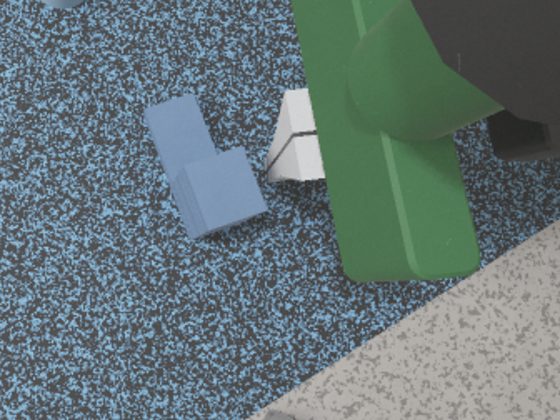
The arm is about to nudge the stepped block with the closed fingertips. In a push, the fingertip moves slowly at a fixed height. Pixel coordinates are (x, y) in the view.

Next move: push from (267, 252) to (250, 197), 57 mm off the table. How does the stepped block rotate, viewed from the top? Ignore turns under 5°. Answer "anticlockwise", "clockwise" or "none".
anticlockwise
